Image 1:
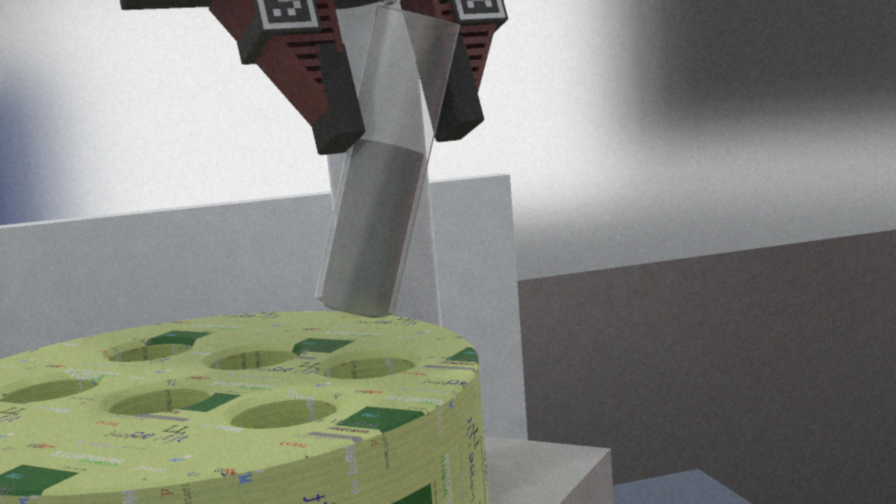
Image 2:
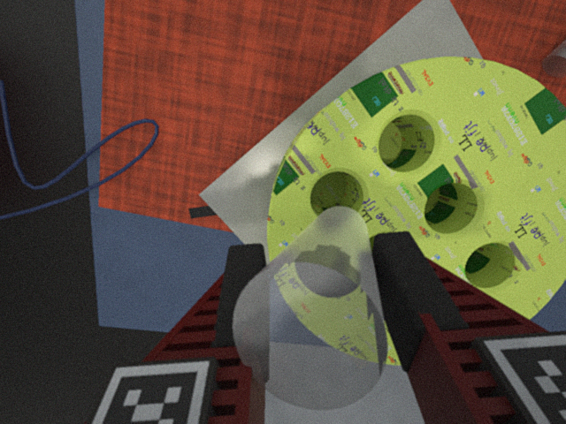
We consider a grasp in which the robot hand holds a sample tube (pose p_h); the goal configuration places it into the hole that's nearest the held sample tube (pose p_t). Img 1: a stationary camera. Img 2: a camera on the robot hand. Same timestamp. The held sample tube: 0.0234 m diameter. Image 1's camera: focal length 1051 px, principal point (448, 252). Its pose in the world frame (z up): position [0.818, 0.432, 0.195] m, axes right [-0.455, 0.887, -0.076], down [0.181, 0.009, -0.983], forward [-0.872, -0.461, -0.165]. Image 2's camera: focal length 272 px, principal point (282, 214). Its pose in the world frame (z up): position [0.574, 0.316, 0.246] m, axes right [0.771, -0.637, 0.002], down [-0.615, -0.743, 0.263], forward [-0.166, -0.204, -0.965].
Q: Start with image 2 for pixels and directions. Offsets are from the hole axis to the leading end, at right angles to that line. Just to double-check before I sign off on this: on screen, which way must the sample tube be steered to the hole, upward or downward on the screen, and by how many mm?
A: Upward, 12.0 mm
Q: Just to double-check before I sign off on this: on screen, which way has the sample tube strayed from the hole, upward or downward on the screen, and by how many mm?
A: Downward, 12.0 mm
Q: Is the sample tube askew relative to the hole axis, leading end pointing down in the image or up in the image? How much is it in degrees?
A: down, 8°
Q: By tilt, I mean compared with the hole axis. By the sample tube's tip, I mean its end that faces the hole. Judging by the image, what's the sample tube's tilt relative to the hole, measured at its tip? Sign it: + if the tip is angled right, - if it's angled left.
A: 16°
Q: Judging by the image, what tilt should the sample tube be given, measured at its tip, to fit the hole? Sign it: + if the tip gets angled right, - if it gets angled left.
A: -16°
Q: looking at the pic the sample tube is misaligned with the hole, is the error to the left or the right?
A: to the left
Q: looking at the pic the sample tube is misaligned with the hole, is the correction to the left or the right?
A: to the right
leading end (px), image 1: (354, 306)
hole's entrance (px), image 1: (368, 363)
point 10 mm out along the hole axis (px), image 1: (365, 328)
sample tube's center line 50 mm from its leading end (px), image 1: (391, 136)
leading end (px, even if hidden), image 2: (340, 232)
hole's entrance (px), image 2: (337, 199)
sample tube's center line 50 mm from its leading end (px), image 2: (328, 267)
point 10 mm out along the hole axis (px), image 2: (342, 203)
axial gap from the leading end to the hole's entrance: 14.1 mm
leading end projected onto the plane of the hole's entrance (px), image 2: (334, 222)
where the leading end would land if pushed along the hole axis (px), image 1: (358, 353)
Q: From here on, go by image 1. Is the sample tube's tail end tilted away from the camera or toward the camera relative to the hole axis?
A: toward
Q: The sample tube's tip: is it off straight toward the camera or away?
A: Away, by 3°.
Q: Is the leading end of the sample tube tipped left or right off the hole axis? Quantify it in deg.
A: left, 17°
